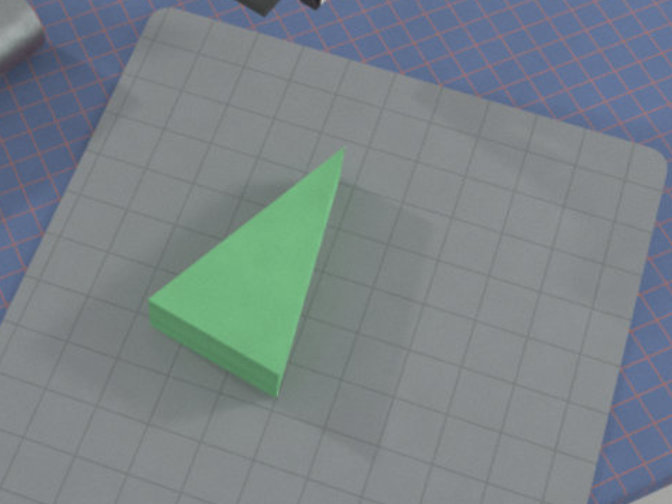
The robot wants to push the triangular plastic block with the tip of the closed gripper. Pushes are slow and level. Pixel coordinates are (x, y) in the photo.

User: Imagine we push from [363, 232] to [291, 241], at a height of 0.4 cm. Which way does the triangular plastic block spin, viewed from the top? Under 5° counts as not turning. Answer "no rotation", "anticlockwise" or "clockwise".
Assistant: anticlockwise
